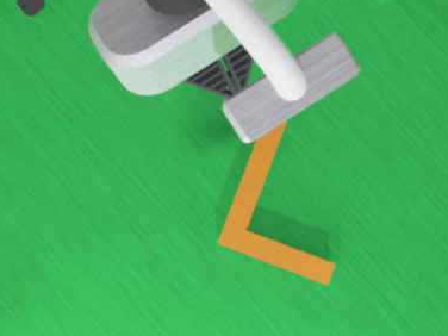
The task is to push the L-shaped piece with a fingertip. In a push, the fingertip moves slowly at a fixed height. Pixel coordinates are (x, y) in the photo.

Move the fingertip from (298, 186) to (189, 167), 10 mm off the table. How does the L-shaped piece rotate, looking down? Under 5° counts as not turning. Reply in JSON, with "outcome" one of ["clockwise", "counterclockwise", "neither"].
{"outcome": "counterclockwise"}
